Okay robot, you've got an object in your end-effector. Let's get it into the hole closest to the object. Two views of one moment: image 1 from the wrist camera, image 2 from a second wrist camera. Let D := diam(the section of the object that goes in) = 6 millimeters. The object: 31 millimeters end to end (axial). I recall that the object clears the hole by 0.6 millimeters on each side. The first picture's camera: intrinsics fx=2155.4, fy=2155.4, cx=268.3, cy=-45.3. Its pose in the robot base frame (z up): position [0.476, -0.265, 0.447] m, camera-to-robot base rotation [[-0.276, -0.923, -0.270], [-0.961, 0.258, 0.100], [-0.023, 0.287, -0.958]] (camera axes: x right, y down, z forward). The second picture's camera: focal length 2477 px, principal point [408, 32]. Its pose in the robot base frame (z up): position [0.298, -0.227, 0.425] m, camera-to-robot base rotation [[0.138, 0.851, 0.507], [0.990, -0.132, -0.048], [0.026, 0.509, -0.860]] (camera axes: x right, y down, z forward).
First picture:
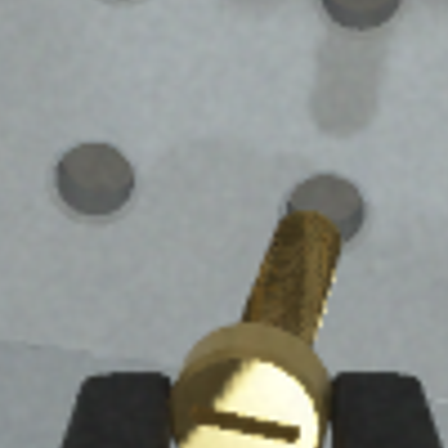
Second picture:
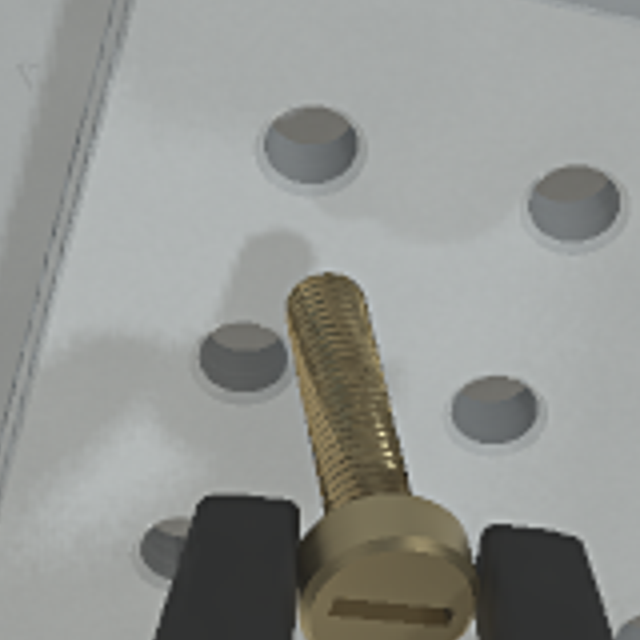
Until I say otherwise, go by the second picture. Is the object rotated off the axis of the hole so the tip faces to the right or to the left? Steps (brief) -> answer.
Tip at [324, 303]
30 mm back along its center line: [388, 598]
If it were straight, that would be at [323, 597]
The difference has a component of 65.6 px to the right
At about 16.21 px/mm, that's 65.6 / 16.21 = 4.0 mm
Its rear end leans asin(4.0 / 30) = 8° that way, so its tip points to the left
Answer: Left

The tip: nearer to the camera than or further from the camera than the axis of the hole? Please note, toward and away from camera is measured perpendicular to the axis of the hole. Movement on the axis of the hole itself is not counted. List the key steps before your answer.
The second picture: tip at [324, 303], hole at [311, 150]
The first picture: tip at [308, 240], hole at [325, 214]
Let g be the gap along the axis, d the offset away from the second picture's camera, and s the offset to the right in the second picture
s ≈ 1.1 mm
In the second picture it looks 11.0 mm out along the axis: 0.55 g + 0.84 d = 11.0
In the first picture it looks 2.2 mm out along the axis: 0.4 g - 0.91 d + 0.09 s = 2.2
Solving: g = 14.1 mm, d = 3.9 mm
Answer: Further

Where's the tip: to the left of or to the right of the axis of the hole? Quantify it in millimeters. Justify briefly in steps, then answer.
Tip at [324, 303], hole at [311, 150]
Gap along the axis ≈ 14.1 mm
Pushed straight in, it lands at [325, 193]
Its miss has a component of 14.7 px to the right
Scale that way ≈ 13.08 px/mm
Offset = 14.7 / 13.08 = 1.1 mm
Answer: 1.1 mm right
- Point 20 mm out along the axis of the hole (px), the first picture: [326, 313]
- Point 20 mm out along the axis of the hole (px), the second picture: [308, 309]
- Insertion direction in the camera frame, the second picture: [-0.03, -0.51, 0.86]
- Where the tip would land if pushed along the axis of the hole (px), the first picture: [308, 175]
